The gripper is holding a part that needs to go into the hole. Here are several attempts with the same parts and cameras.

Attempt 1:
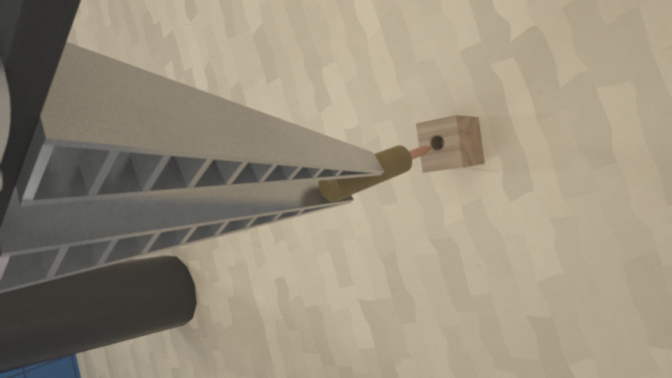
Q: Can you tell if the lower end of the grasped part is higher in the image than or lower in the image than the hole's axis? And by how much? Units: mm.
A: Lower, 2 mm
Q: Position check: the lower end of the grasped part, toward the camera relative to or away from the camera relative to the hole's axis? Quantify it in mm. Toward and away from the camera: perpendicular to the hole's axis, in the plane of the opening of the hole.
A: Toward, 1 mm
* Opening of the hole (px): (436, 143)

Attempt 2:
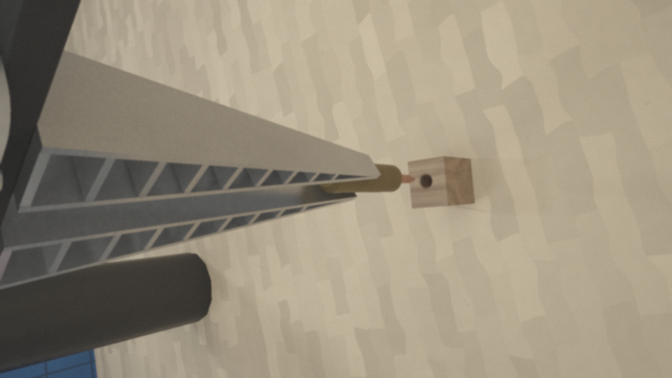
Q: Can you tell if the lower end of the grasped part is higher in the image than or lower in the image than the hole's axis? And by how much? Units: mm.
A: Higher, 1 mm
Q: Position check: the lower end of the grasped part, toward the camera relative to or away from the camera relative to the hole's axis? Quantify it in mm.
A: Toward, 1 mm
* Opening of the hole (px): (425, 181)

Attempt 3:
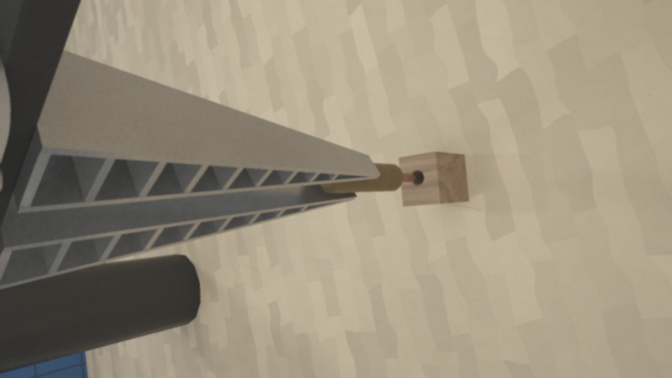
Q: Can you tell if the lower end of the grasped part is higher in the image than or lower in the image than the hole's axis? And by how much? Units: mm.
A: 0 mm
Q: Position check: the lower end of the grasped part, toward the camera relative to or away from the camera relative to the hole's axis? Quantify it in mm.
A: 0 mm
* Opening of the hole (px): (417, 178)

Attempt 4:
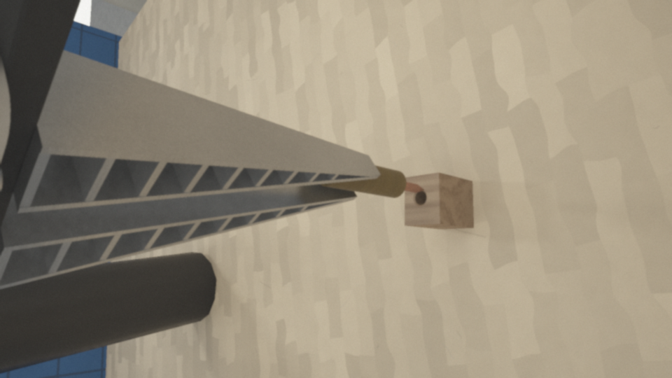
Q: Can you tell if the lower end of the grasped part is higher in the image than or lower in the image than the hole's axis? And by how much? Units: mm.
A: Higher, 4 mm
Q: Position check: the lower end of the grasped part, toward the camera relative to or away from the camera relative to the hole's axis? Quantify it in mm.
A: Toward, 5 mm
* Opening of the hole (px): (420, 197)

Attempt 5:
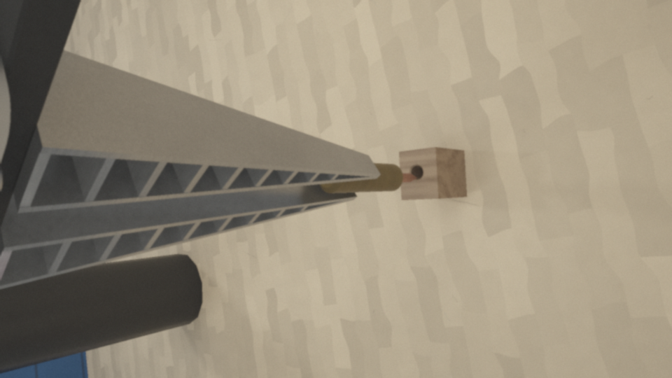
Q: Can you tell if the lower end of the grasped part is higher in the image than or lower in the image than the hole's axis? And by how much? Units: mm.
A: Lower, 3 mm
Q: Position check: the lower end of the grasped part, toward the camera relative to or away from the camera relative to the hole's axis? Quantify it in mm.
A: Toward, 2 mm
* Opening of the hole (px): (416, 172)

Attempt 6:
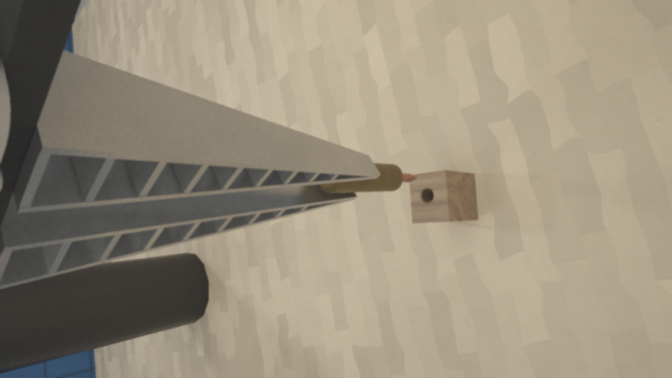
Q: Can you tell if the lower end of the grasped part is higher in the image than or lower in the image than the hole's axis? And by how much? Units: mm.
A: Higher, 8 mm
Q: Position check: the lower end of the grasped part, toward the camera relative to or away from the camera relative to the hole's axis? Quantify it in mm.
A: Away, 2 mm
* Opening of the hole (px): (426, 195)

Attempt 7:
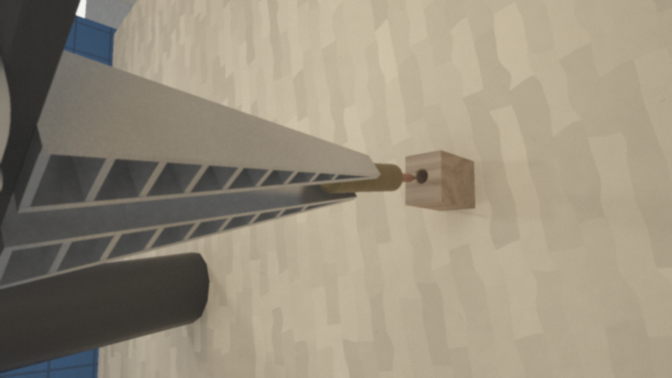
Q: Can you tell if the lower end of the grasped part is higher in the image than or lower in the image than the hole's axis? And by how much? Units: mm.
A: Lower, 1 mm
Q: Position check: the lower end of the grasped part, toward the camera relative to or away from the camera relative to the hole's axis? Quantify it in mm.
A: Away, 1 mm
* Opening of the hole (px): (421, 176)

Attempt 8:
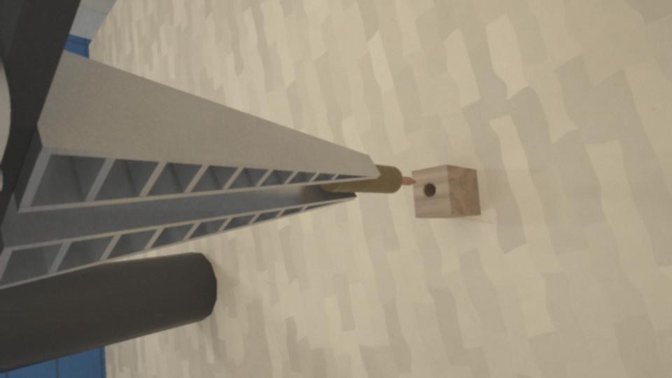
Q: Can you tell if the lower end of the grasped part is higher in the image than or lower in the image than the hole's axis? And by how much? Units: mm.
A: Higher, 3 mm
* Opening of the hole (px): (429, 190)
